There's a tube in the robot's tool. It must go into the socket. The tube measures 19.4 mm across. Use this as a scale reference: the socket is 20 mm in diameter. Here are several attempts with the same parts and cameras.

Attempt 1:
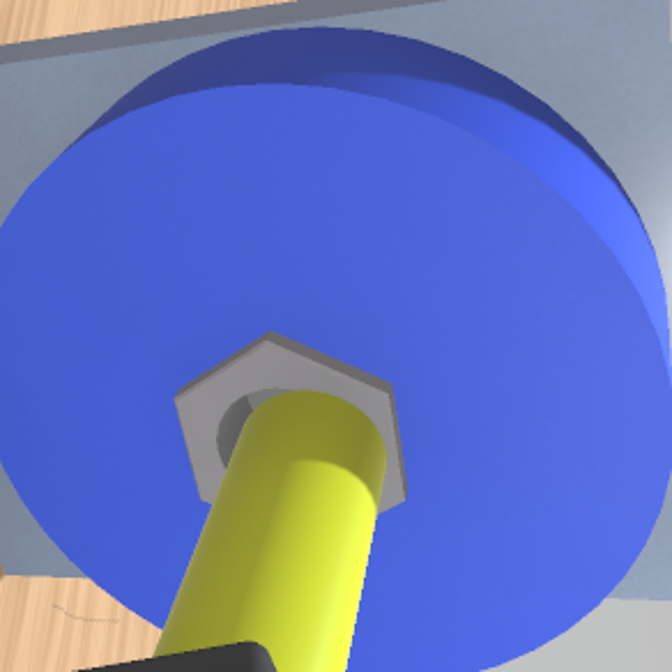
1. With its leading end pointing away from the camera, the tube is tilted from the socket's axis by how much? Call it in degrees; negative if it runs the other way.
1

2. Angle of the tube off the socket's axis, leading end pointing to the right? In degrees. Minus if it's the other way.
-3

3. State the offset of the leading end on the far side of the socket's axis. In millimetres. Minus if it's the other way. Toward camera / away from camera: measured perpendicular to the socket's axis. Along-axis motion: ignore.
-4

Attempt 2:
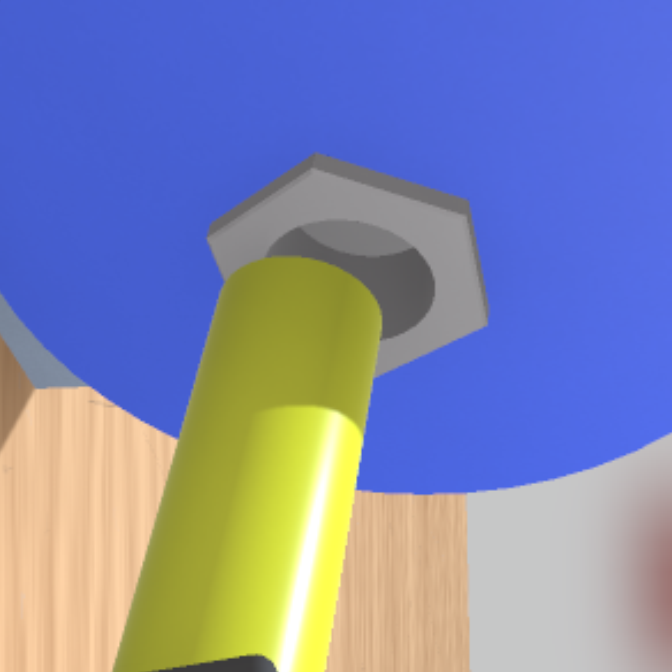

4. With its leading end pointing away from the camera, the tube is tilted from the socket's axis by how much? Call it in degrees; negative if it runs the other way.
0

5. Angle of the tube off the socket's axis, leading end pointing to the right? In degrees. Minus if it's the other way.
0

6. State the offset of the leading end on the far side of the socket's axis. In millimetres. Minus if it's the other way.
4

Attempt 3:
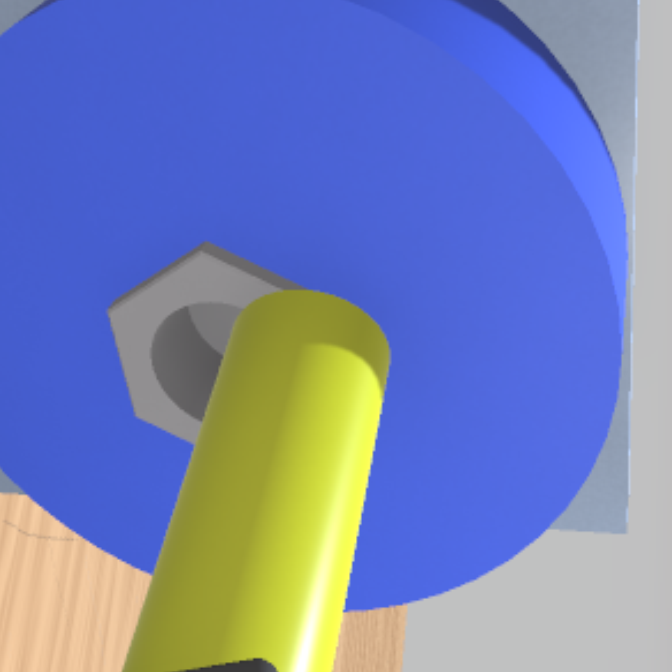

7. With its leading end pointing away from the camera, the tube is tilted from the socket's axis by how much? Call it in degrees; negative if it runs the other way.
-9

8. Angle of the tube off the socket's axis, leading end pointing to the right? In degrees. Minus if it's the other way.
-7

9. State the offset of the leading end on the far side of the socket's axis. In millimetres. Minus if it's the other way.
-11

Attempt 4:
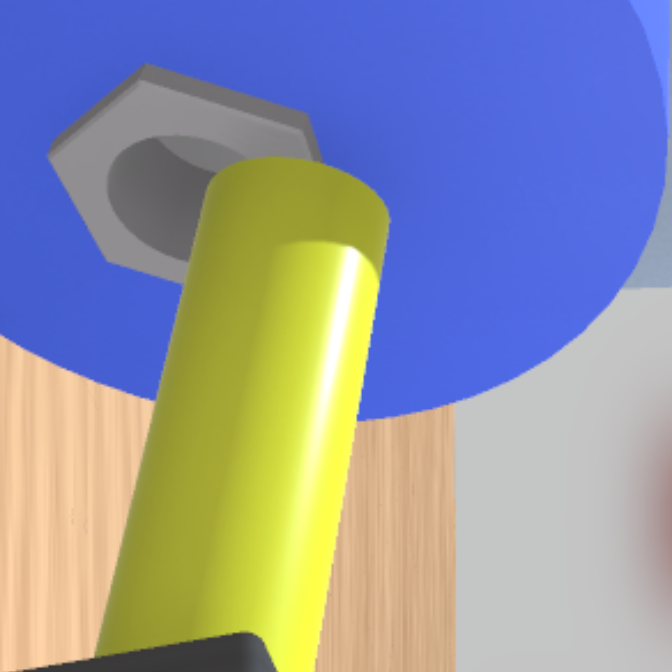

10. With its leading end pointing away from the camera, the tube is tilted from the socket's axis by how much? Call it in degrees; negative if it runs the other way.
-11

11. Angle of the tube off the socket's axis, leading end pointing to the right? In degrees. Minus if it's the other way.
-3

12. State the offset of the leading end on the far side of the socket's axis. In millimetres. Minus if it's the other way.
-6

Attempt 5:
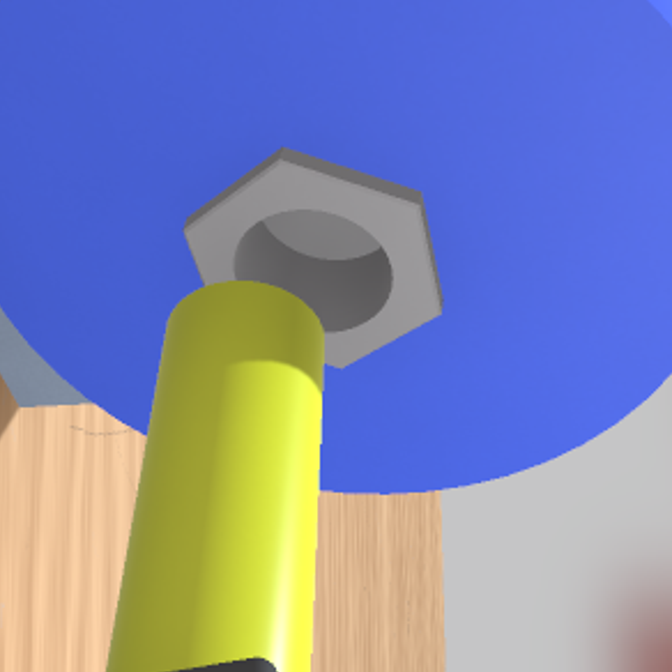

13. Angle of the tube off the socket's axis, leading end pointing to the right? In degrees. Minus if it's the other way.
-7

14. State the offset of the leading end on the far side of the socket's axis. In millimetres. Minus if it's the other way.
4

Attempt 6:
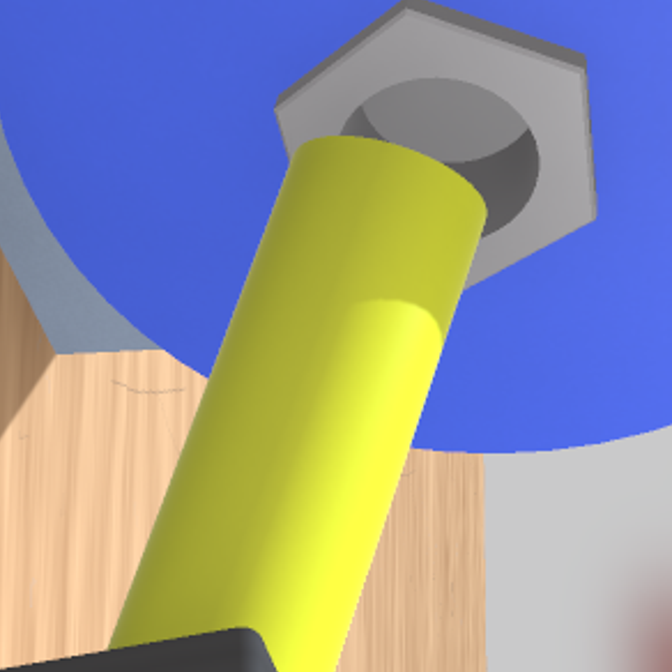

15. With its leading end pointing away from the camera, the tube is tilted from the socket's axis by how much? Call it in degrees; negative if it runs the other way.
-28

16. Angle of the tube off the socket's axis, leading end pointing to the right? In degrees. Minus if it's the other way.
7

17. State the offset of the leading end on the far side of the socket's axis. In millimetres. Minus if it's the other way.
-1

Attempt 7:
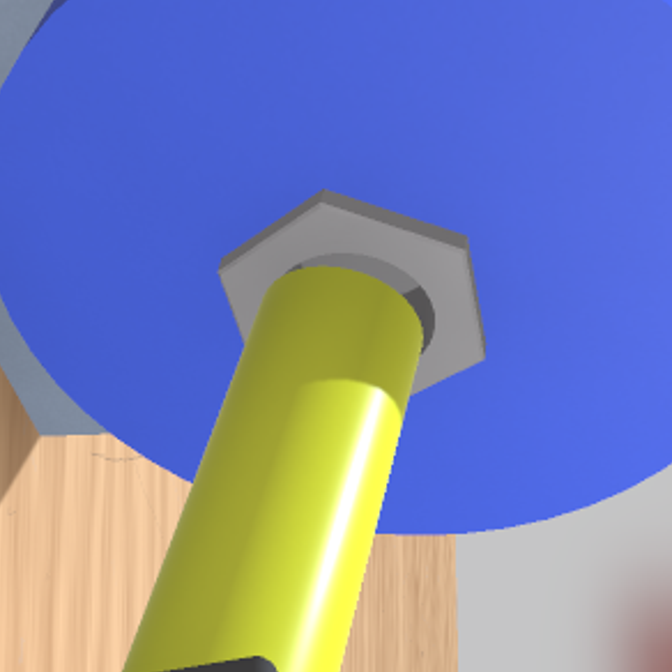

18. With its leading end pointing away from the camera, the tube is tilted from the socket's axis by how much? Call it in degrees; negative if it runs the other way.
-5

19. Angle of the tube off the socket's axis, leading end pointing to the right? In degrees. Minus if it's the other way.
4

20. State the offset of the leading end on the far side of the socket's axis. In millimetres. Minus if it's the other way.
-2

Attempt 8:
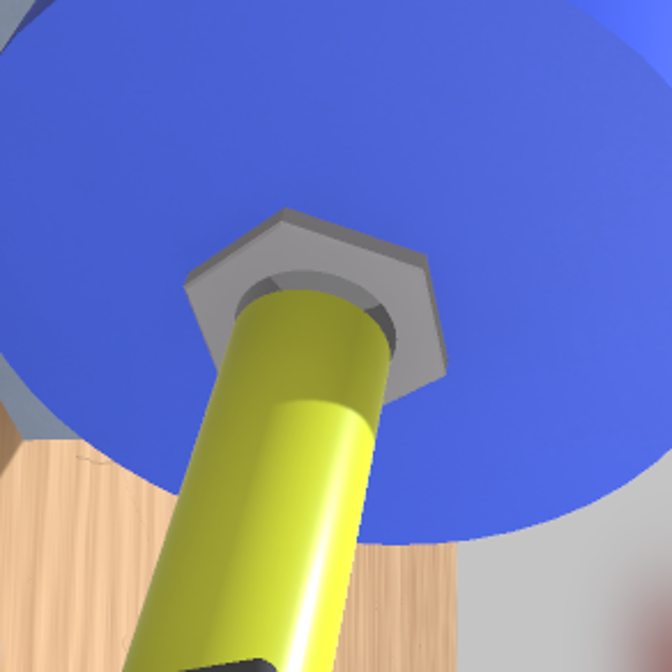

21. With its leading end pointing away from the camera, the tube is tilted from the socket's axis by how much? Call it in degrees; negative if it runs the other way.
0

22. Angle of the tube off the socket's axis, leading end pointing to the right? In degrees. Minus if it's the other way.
0

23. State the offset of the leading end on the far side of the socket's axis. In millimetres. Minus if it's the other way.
0
